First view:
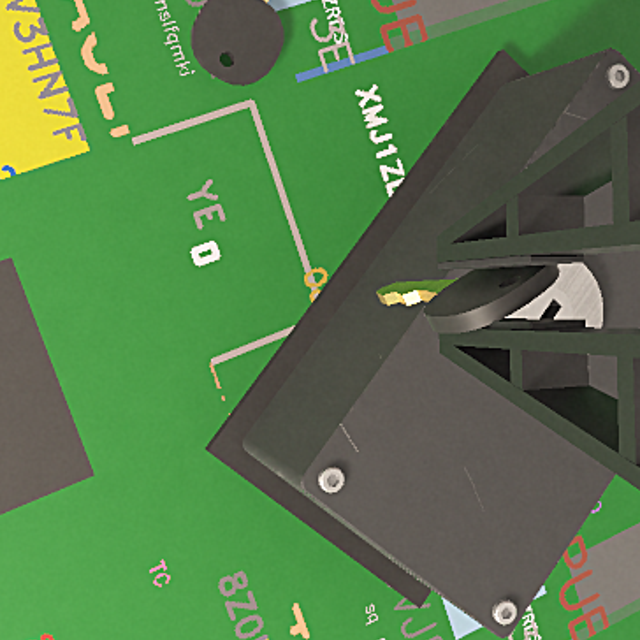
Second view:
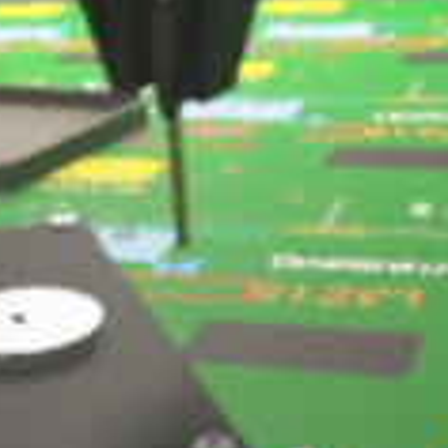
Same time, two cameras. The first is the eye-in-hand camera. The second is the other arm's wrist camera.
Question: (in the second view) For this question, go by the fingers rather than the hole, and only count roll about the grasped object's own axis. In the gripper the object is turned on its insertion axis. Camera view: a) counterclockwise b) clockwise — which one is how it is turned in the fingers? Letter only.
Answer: a
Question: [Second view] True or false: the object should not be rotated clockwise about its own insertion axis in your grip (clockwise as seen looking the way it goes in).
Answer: False
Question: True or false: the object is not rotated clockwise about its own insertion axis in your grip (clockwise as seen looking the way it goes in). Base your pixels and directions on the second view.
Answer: True
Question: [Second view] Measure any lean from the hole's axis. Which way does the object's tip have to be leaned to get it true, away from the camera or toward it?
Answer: Toward
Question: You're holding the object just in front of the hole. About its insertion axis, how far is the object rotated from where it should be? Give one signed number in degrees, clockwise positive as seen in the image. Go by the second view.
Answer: +22°
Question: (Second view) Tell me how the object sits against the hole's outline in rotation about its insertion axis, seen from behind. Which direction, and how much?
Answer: Clockwise, 22 degrees
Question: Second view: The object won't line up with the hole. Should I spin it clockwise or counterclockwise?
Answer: Spin it 22° counterclockwise.
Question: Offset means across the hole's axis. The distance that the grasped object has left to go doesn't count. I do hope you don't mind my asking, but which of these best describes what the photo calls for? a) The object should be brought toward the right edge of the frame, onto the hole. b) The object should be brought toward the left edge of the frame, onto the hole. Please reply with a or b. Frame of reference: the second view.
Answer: b
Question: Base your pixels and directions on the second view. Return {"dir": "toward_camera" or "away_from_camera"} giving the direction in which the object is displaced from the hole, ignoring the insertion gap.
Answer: {"dir": "away_from_camera"}
